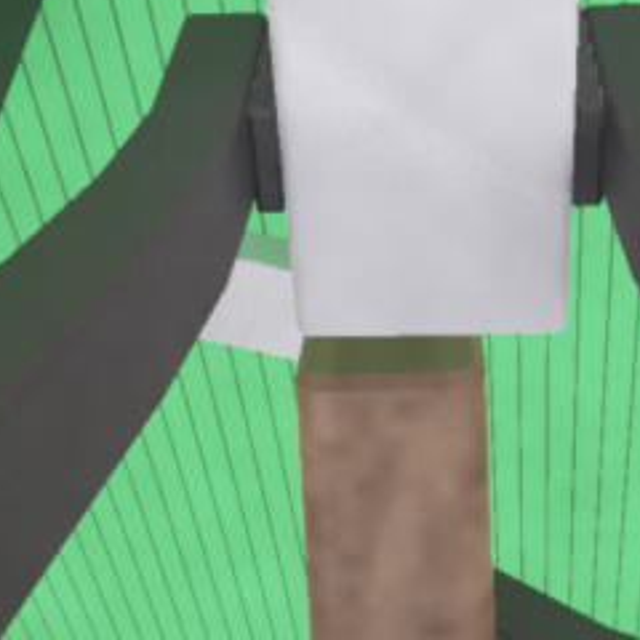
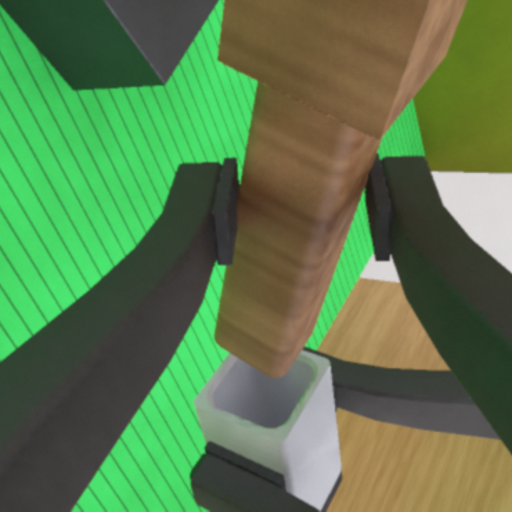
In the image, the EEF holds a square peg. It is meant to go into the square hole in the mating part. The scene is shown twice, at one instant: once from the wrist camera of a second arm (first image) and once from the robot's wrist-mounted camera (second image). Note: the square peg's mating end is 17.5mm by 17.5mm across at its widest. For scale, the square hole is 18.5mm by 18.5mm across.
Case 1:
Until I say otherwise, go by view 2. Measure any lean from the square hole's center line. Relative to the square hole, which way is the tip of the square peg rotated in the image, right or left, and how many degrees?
Left, 14 degrees

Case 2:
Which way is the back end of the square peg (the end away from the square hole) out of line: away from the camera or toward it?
Toward it

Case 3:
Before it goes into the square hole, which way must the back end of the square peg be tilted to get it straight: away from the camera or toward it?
The back end must be tilted 12° away from the camera.

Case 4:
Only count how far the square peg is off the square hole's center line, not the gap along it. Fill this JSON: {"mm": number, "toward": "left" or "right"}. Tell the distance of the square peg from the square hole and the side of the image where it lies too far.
{"mm": 2.2, "toward": "right"}

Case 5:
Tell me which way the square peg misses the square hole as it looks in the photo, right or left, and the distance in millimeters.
Right, 2.2 millimeters

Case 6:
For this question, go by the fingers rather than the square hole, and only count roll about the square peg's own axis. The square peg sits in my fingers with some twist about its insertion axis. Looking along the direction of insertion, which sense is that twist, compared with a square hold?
Clockwise

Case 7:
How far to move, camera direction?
3.5 mm toward the camera.
